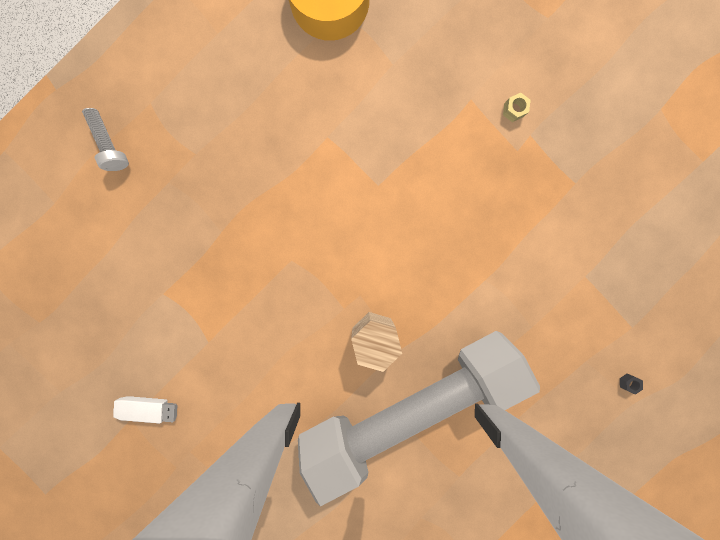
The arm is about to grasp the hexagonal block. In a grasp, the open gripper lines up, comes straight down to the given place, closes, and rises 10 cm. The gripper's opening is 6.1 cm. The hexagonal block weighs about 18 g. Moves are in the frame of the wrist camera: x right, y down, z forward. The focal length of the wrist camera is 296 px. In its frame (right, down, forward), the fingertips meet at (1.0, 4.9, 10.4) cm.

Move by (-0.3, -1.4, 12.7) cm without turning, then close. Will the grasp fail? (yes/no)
yes
